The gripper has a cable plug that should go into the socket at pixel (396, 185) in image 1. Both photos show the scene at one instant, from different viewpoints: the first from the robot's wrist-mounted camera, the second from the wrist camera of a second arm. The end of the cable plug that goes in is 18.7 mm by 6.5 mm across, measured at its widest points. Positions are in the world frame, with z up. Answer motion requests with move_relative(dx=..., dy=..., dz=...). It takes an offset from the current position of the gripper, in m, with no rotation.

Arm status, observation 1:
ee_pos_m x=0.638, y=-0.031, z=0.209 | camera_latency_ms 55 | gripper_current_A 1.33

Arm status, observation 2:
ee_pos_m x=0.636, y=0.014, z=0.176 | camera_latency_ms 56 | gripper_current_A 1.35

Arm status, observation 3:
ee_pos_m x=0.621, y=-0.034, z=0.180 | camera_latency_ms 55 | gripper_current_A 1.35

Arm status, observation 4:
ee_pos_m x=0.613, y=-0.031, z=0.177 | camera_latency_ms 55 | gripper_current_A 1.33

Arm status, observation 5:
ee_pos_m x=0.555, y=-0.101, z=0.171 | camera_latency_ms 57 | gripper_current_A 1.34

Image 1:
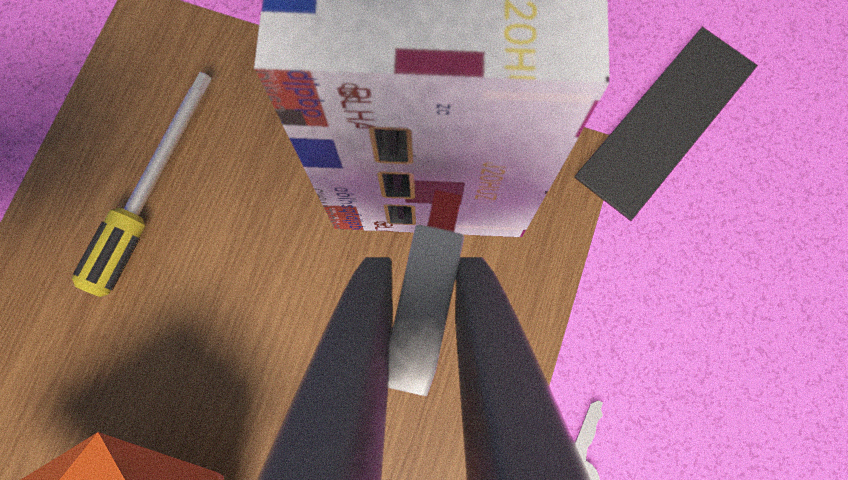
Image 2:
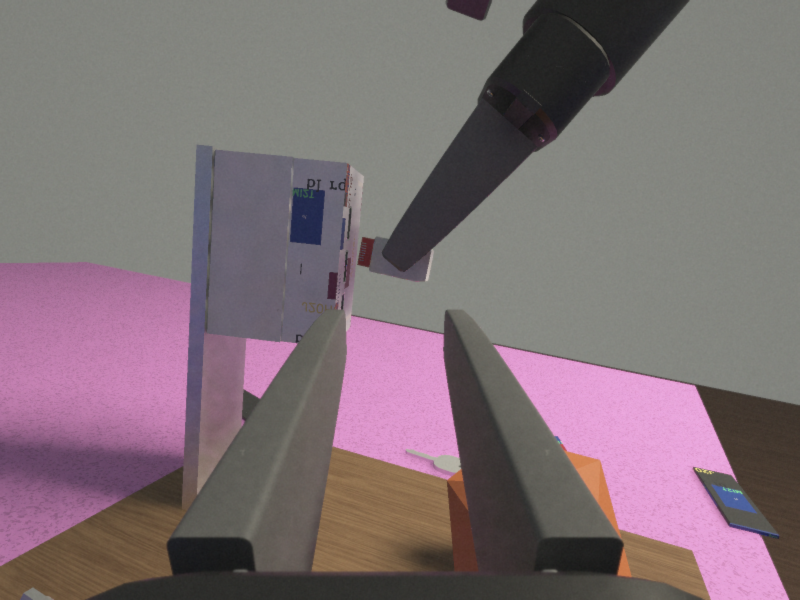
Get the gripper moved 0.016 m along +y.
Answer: move_relative(dx=0.000, dy=0.016, dz=0.000)
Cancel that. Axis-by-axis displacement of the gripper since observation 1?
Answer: x=-0.083, y=-0.070, z=-0.038
